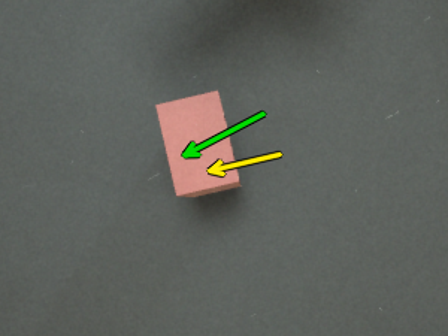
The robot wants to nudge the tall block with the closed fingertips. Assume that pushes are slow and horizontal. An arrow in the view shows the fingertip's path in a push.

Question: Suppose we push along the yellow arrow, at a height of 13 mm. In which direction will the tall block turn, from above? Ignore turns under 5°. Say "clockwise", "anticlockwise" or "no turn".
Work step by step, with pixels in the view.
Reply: The push goes from (279, 154) to (210, 170).
In the view, it goes mostly left.
The center of mass is at (203, 150). Projected to the push's height, it's at (207, 155).
The push's line passes below the center of mass.
Pushing left, below the center of mass, turns it clockwise.
Answer: clockwise
